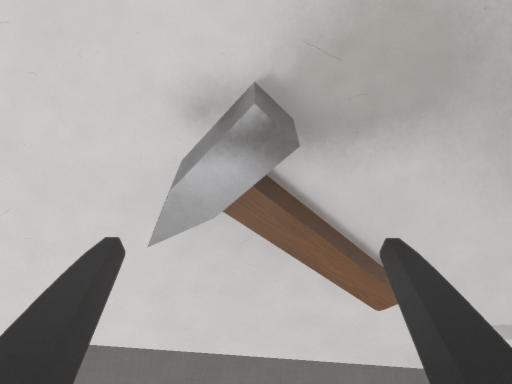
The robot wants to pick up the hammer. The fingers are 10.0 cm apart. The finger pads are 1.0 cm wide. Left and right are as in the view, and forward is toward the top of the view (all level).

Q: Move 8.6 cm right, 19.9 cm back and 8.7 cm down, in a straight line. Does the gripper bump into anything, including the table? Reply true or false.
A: true
